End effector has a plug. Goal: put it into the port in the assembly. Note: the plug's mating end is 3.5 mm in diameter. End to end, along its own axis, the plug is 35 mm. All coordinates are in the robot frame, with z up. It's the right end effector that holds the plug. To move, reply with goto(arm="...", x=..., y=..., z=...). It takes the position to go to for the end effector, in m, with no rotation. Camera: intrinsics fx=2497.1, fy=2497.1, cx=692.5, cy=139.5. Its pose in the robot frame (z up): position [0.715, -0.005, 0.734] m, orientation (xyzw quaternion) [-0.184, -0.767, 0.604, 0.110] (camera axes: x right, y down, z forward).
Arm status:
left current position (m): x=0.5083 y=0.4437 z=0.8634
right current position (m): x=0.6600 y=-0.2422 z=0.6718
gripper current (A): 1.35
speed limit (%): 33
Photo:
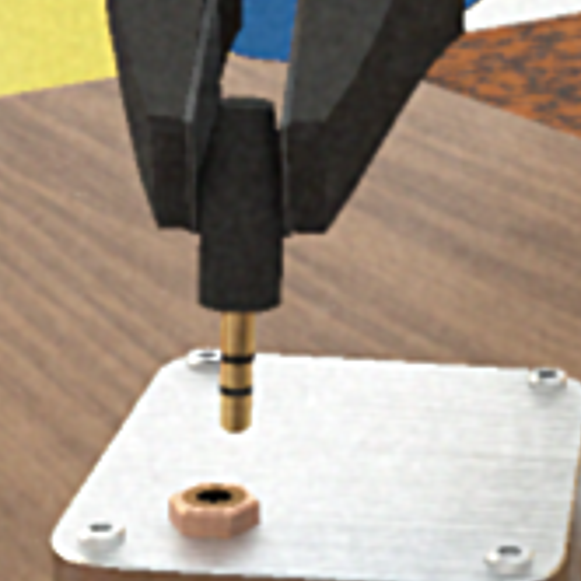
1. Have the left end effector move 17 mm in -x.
goto(arm="left", x=0.4913, y=0.4437, z=0.8634)
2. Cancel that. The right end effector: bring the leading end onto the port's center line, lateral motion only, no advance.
goto(arm="right", x=0.6619, y=-0.2429, z=0.6720)
